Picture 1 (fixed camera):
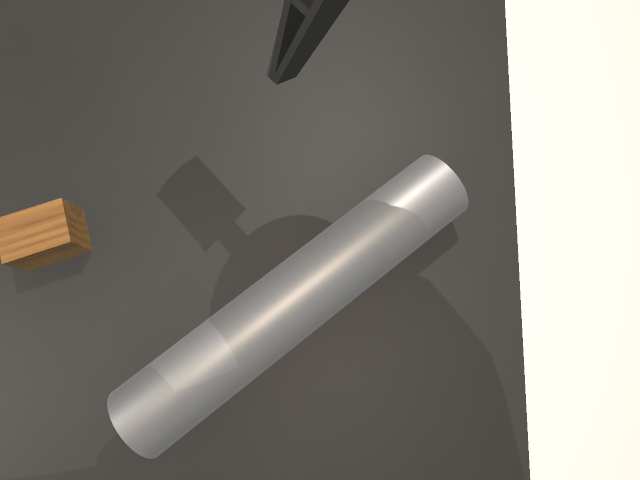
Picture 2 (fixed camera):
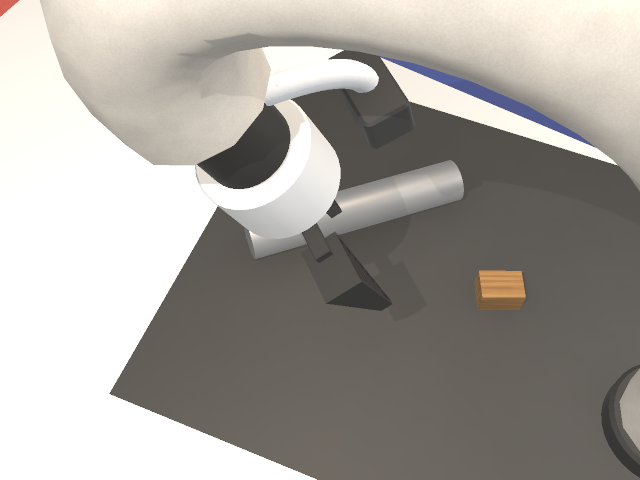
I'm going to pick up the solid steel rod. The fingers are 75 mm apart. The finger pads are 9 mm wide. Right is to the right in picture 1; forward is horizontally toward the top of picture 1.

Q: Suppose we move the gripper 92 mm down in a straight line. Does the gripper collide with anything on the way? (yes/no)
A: no
